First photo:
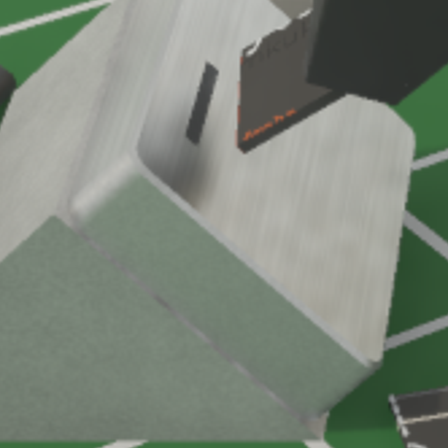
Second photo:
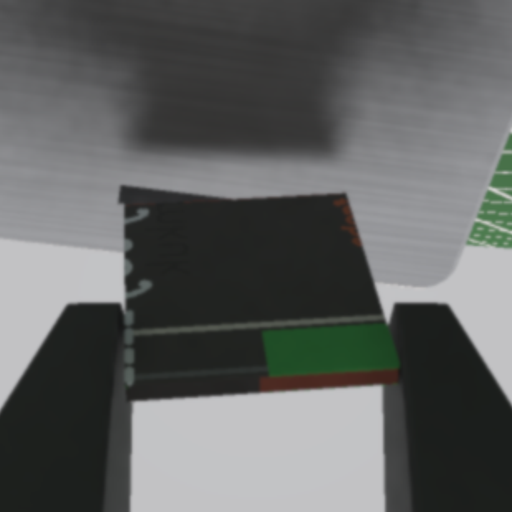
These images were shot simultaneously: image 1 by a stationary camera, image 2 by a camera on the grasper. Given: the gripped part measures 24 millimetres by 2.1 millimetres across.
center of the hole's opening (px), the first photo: (202, 102)
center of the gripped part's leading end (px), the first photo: (241, 101)
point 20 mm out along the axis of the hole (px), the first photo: (289, 24)
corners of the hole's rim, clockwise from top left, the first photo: (206, 60), (219, 71), (197, 147), (184, 136)
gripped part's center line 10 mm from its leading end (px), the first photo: (293, 71)
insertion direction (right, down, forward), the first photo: [-0.71, 0.63, 0.32]
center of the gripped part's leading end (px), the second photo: (235, 206)
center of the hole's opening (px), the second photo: (227, 207)
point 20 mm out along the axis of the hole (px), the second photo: (230, 332)
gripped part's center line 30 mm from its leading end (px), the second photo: (261, 371)
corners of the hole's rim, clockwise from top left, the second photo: (120, 184), (336, 211), (331, 229), (117, 203)
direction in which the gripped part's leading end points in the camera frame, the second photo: [-0.09, -0.56, 0.82]
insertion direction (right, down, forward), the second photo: [-0.03, -0.70, 0.72]
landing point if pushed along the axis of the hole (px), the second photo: (234, 179)
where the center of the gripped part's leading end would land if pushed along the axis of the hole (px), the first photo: (221, 119)
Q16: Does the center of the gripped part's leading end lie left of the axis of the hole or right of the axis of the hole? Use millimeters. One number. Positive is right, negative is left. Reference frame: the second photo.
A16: 1
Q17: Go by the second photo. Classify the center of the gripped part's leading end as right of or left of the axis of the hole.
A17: right
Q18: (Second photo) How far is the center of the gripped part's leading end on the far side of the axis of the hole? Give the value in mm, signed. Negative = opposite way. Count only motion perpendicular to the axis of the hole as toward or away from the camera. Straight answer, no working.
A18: -4
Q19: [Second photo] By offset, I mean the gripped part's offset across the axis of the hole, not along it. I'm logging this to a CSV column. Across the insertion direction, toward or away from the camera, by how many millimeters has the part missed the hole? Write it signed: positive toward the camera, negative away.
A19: 4
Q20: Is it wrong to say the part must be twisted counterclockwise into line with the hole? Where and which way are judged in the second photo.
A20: Yes
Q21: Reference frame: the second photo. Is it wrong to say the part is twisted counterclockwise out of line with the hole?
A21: No
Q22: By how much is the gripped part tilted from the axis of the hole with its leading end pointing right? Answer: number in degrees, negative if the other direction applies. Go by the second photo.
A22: -3.5
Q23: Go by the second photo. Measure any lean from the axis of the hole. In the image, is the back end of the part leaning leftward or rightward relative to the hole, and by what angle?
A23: Rightward, 3.5°
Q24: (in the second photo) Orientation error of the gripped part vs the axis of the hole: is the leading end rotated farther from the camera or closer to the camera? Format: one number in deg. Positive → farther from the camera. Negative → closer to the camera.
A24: 10.0
